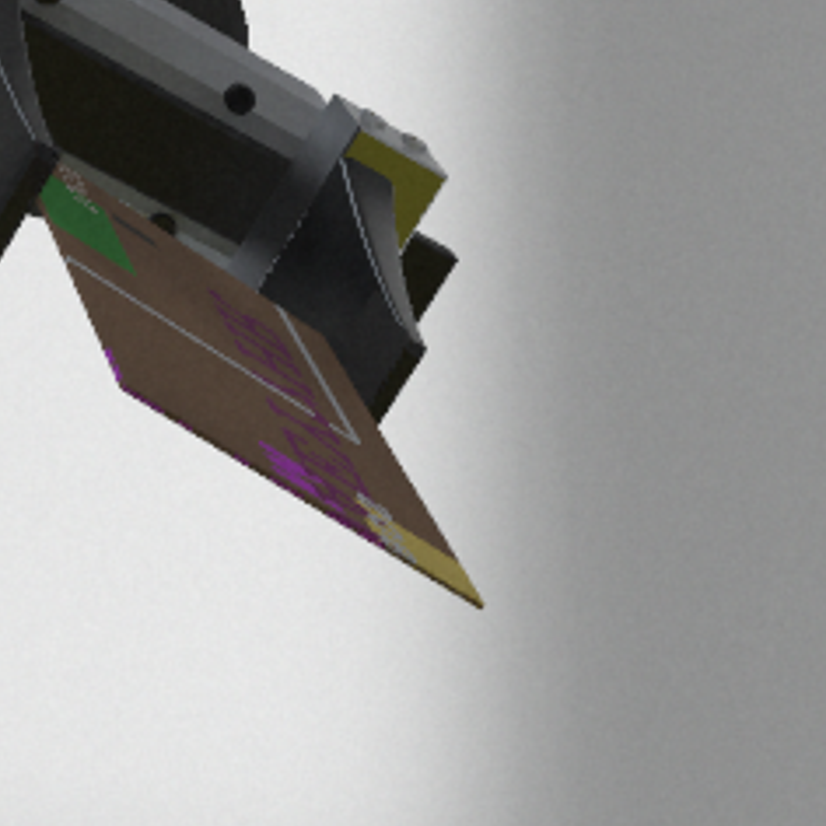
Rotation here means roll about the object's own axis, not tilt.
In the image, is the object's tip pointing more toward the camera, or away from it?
toward
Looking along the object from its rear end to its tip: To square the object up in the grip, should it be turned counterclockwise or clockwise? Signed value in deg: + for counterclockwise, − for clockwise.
-5.8
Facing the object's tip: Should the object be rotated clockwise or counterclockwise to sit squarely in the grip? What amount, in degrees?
counterclockwise, 5.8°
